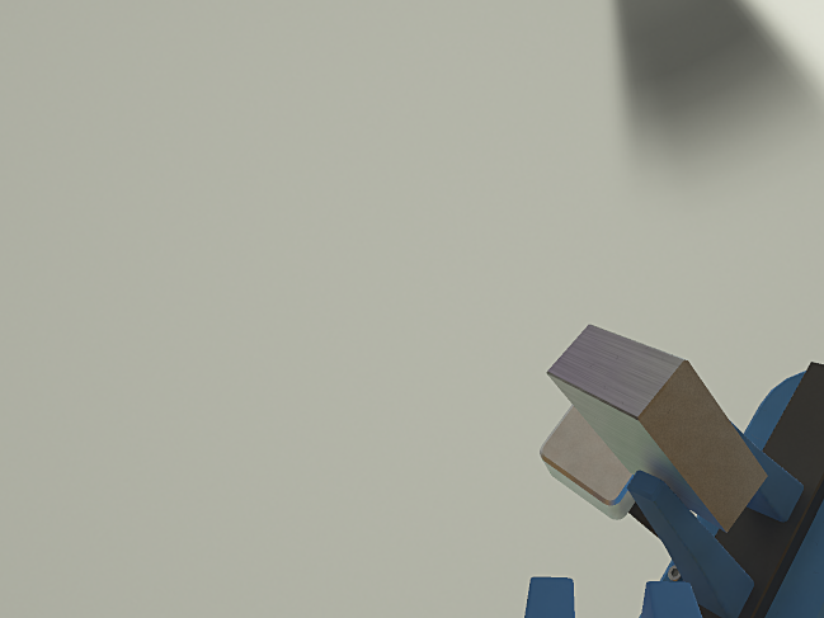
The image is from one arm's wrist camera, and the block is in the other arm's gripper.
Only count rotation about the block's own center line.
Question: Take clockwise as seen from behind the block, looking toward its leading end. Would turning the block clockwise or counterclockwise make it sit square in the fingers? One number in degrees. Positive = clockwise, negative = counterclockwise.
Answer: +6
